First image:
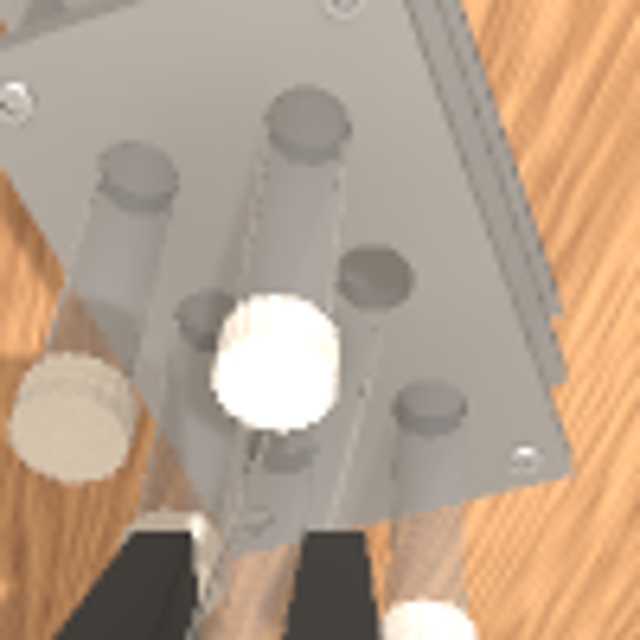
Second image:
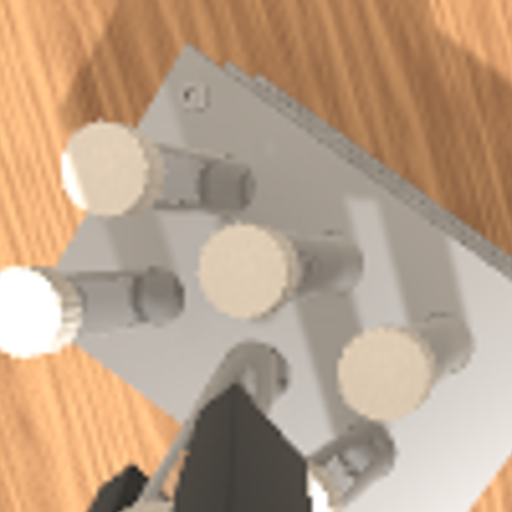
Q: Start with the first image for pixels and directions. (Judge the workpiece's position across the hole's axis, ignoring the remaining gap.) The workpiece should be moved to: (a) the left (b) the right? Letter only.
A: b
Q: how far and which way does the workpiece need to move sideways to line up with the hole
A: 3 mm right
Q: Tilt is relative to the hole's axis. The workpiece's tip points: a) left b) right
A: b
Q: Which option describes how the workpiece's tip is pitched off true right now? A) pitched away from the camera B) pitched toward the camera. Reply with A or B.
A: A
